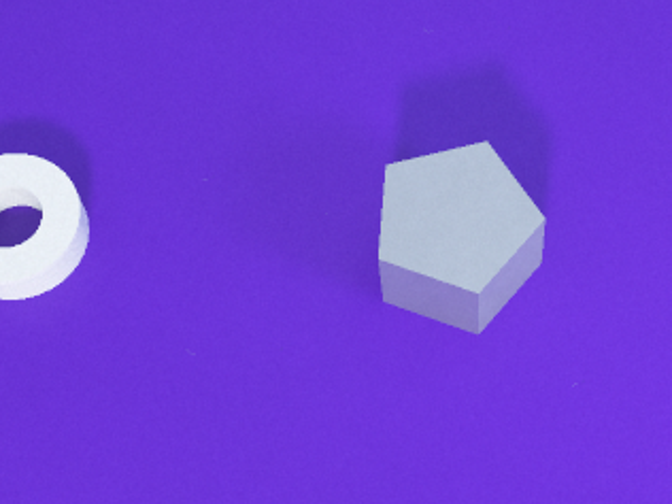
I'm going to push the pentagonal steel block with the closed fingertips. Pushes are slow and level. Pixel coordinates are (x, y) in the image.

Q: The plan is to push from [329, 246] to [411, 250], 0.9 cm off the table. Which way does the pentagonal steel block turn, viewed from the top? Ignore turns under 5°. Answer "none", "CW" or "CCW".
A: none
